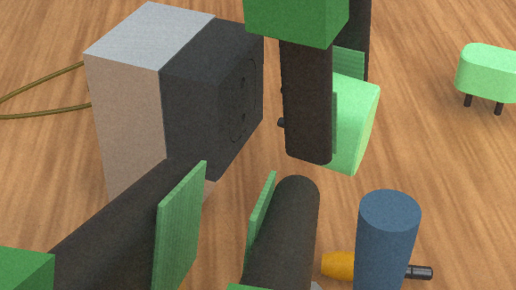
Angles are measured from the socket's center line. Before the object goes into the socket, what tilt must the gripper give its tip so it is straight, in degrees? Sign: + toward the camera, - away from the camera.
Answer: -3°
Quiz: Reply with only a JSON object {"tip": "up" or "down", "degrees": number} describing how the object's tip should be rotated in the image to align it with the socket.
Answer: {"tip": "down", "degrees": 4}
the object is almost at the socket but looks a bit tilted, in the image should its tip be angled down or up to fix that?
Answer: its tip should be angled down.
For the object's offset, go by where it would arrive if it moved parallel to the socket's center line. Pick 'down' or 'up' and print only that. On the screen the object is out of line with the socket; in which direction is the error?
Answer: up
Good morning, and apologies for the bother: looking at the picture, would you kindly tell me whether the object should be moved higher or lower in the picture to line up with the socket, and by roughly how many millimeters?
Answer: Lower, by 2 mm
